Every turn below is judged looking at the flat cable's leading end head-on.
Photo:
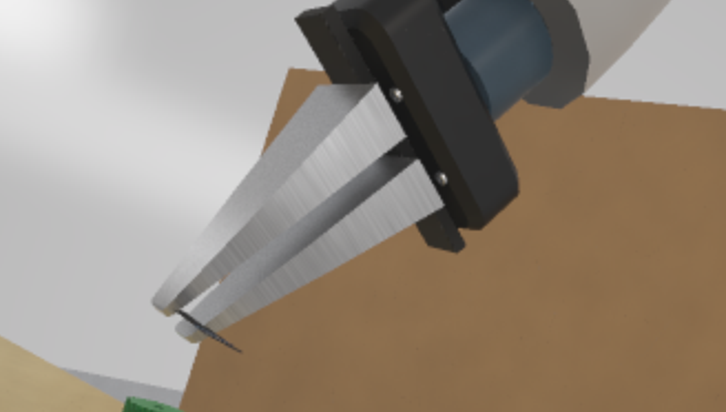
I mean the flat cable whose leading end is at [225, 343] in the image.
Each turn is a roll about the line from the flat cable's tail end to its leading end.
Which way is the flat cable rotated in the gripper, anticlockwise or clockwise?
anticlockwise

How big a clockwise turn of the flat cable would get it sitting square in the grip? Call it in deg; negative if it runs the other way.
20
